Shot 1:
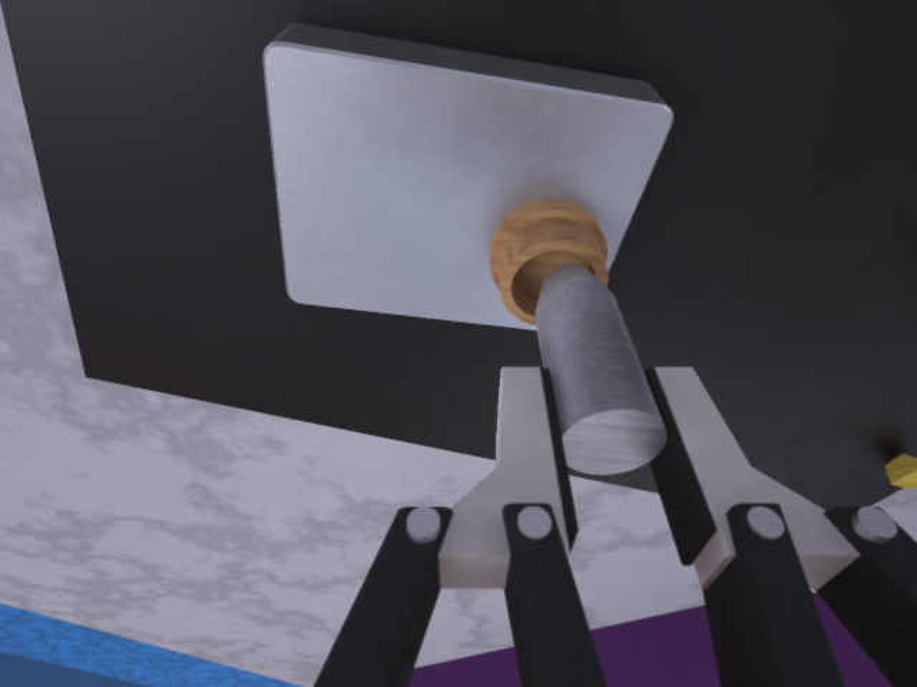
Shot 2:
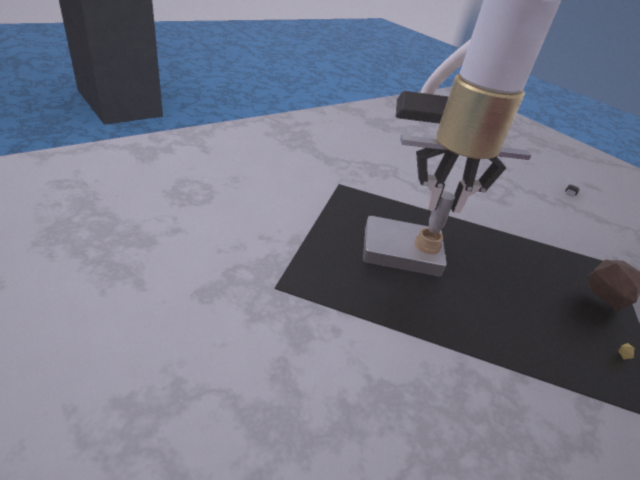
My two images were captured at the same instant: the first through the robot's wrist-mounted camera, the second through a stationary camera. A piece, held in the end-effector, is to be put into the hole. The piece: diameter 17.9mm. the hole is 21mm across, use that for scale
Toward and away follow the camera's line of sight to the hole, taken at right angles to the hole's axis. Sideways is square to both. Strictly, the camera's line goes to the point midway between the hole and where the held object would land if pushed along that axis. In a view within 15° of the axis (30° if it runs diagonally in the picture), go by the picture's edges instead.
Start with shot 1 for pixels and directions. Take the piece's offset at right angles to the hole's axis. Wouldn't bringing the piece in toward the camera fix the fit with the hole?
No
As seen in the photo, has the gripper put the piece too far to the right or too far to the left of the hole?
It has put it too far to the right.
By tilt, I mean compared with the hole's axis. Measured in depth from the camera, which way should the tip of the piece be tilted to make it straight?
Toward the camera
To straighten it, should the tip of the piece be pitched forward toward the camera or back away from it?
The tip should be pitched forward toward the camera.
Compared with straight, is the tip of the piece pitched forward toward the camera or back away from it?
The tip is pitched back away from the camera.
